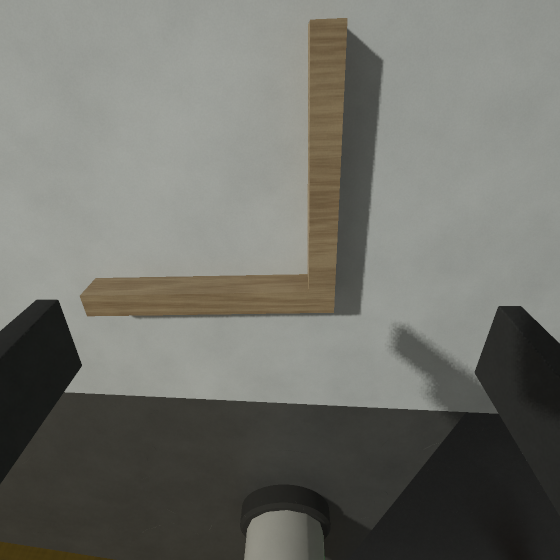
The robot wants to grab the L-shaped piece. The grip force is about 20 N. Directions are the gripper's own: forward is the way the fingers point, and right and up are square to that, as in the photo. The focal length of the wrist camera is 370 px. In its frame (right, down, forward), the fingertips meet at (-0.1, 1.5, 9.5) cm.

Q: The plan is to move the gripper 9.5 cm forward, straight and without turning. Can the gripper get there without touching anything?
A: Yes

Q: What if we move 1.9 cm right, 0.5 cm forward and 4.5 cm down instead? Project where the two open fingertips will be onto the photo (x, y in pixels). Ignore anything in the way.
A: (174, 434) and (498, 441)

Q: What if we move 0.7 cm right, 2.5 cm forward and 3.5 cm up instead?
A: (107, 173) and (505, 176)

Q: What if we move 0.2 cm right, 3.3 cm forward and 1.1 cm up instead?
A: (118, 242) and (453, 246)
